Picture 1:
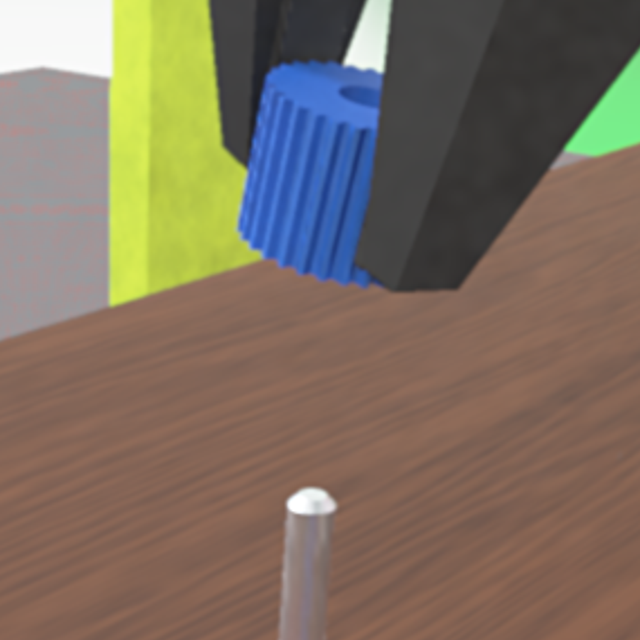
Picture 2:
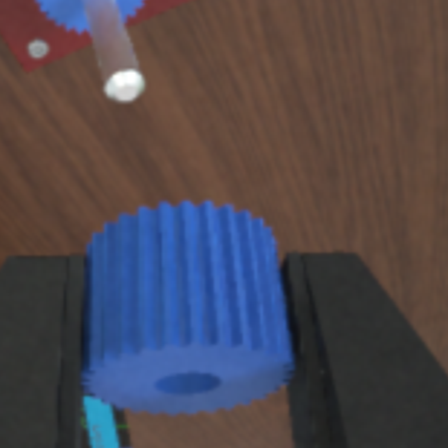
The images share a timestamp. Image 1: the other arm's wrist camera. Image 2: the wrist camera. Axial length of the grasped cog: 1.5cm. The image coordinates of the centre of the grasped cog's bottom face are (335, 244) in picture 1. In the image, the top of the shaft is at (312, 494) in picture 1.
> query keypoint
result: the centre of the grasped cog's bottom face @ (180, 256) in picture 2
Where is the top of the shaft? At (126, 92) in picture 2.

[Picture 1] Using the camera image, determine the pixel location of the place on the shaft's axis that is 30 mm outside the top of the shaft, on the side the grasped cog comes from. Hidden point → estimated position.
(332, 228)

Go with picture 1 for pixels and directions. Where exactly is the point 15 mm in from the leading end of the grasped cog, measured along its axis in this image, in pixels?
(370, 100)

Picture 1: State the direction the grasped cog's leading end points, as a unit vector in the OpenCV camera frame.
[-0.16, 0.77, 0.61]

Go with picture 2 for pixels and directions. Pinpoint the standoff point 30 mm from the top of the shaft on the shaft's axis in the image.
(179, 265)

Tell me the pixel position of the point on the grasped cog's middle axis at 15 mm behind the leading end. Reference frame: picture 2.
(187, 381)

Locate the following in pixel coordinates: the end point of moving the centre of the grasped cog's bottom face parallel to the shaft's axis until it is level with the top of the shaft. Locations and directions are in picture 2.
(131, 96)

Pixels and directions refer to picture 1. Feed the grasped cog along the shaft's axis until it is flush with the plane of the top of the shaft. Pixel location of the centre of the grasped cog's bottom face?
(316, 491)

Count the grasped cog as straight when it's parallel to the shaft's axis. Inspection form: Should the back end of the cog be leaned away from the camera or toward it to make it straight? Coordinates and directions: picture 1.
The back end should be leaned 7° away from the camera.

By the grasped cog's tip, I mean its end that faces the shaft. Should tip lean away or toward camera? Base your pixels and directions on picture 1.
toward

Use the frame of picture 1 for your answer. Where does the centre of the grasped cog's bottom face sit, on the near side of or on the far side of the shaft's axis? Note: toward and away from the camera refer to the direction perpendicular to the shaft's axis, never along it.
Far side

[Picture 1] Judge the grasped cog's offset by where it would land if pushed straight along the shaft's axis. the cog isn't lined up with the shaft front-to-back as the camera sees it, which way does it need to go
forward, toward the camera

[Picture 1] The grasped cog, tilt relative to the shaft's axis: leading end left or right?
Left

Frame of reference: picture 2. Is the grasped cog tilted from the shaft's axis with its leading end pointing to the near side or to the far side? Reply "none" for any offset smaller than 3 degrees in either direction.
none

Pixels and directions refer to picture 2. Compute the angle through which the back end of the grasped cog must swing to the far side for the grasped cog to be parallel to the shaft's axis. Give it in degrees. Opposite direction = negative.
-2
